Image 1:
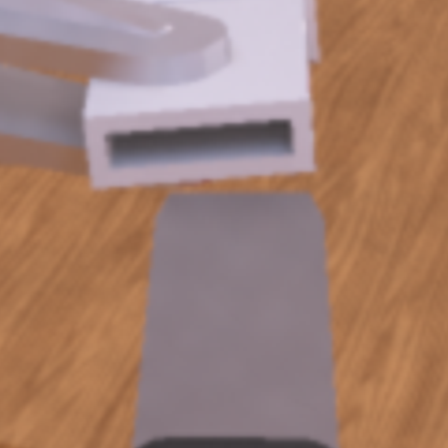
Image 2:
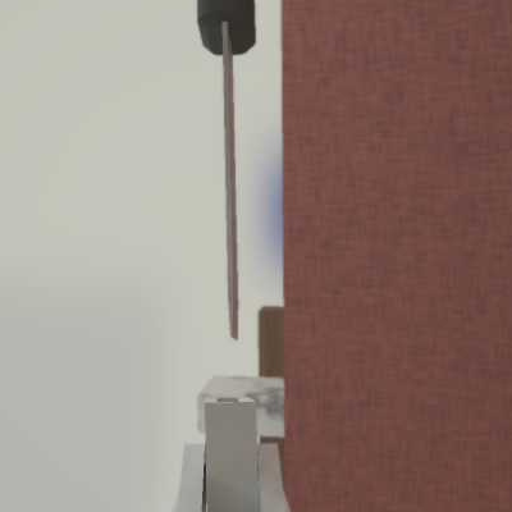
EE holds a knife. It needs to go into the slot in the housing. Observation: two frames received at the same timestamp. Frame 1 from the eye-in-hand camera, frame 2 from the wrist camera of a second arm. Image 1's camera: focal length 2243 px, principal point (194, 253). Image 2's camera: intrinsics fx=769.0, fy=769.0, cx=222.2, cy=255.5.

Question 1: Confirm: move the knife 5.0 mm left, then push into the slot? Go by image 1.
Not yet. Twist the knife 5° counterclockwise, as seen from its tail end. Then make that move, and guide it straight in.
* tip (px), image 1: (239, 193)
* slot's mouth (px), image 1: (199, 144)
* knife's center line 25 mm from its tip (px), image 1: (238, 287)
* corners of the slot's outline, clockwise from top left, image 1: (104, 133), (291, 118), (294, 155), (108, 169)
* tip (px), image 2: (234, 338)
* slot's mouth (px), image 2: (228, 399)
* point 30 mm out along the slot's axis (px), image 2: (225, 252)
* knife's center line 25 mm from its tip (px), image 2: (231, 221)
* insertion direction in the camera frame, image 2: [0.02, 0.99, -0.15]
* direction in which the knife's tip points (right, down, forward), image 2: [0.02, 0.99, -0.15]
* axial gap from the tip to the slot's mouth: 12.4 mm
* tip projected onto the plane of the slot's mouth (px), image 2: (235, 398)
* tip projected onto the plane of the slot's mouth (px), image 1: (240, 153)

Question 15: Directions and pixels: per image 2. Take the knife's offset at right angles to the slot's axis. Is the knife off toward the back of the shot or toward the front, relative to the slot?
Toward the back

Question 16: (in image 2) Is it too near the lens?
No

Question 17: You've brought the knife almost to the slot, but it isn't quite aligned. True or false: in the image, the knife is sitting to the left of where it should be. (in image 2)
False

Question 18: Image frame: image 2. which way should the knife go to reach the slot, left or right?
left
